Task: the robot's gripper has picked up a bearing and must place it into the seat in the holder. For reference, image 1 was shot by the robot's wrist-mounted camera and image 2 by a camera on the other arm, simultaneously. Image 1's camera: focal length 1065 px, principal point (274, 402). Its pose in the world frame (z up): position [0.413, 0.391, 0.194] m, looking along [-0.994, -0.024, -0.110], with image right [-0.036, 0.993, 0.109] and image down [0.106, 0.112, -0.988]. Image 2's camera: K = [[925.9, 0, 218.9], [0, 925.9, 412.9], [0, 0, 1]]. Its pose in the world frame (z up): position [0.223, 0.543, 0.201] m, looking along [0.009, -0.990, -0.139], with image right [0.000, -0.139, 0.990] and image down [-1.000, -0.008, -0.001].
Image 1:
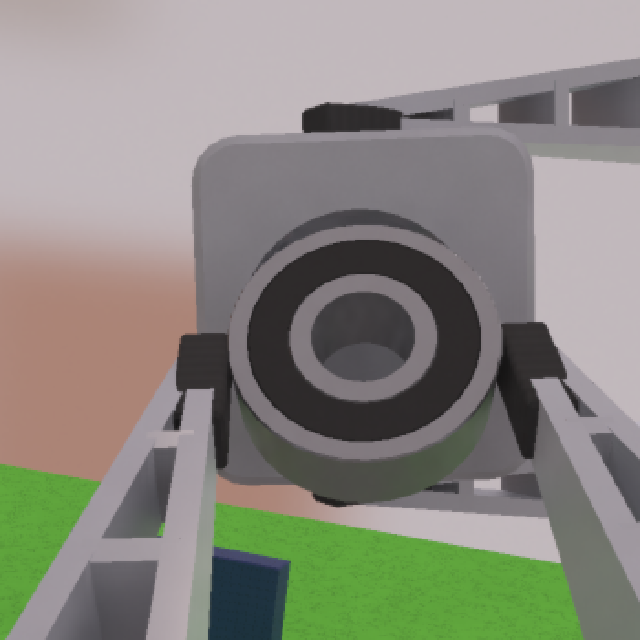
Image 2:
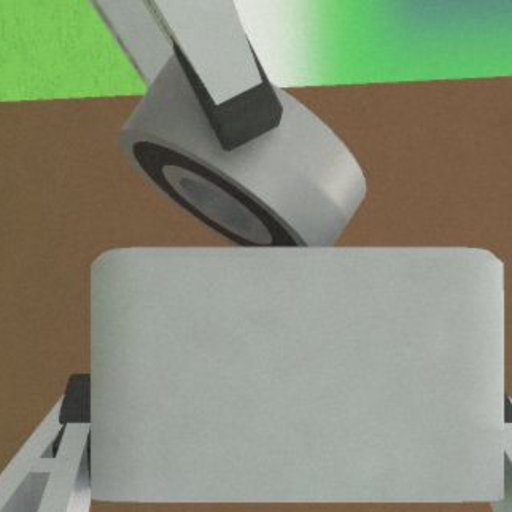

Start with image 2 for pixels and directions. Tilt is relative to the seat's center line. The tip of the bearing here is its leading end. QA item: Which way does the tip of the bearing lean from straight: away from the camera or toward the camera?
The tip leans 4° toward the camera.
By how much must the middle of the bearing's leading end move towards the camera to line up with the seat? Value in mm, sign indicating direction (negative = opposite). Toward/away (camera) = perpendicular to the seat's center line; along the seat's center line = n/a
-0.3
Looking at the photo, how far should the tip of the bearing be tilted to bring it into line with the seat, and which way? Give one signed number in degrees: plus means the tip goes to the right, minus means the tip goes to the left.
33°
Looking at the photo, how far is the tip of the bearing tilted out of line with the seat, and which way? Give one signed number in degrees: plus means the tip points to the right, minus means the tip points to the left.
-33°
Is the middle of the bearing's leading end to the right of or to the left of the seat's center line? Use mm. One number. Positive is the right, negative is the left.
-7.4
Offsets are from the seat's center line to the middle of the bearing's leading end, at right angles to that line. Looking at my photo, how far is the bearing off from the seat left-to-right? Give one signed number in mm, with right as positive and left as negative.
-7.4 mm
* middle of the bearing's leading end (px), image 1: (364, 384)
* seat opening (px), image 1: (358, 331)
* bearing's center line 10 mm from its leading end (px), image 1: (363, 351)
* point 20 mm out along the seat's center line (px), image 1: (365, 337)
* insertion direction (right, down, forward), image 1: [0.04, -0.11, 0.99]
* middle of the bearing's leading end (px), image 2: (217, 205)
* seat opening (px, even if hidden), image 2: (263, 278)
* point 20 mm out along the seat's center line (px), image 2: (263, 151)
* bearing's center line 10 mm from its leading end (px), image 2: (251, 153)
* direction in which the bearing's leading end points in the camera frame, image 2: [-0.55, 0.84, -0.05]
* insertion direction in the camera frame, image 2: [0.00, 1.00, -0.01]
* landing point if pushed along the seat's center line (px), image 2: (217, 278)
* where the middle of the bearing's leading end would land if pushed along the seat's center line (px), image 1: (360, 378)
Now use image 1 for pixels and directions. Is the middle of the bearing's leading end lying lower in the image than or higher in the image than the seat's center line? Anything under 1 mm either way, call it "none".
lower
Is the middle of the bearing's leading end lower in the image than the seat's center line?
yes
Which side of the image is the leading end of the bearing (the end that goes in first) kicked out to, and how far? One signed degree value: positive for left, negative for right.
-3°
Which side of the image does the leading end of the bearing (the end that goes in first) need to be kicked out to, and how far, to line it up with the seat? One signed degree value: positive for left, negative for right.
3°
